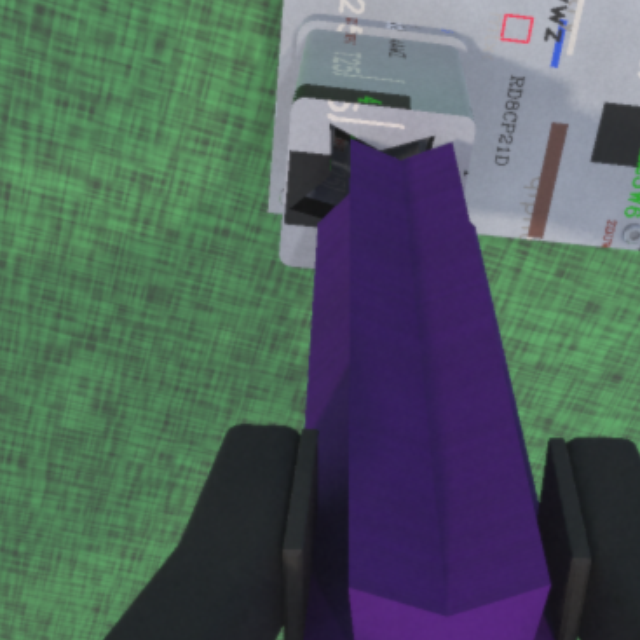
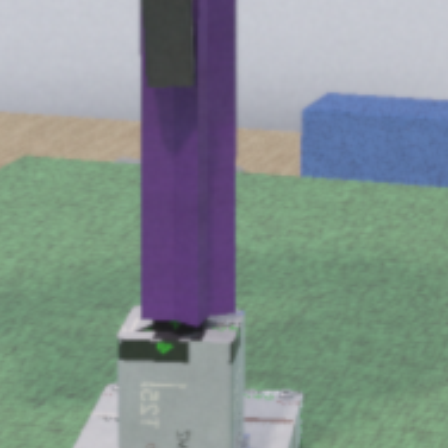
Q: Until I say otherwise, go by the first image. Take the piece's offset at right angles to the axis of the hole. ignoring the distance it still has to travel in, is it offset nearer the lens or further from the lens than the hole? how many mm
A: further from the lens, 0.8 mm
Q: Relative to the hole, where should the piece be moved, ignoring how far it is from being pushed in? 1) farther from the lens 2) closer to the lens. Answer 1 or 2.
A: 2
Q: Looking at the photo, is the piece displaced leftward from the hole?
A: No
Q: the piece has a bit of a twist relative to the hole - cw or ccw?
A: ccw
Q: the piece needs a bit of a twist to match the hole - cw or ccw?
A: cw
